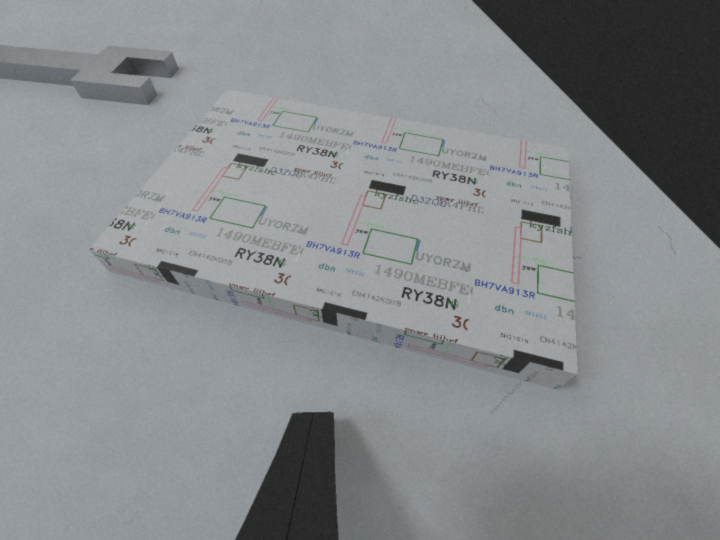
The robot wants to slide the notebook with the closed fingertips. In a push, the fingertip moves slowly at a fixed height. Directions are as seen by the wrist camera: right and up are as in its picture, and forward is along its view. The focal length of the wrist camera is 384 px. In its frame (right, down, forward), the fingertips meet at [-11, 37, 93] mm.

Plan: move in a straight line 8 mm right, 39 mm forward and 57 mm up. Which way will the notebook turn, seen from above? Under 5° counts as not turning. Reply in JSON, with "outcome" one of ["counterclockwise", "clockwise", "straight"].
{"outcome": "straight"}

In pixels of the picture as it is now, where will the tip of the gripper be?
[352, 212]

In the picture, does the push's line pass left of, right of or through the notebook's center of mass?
Through it
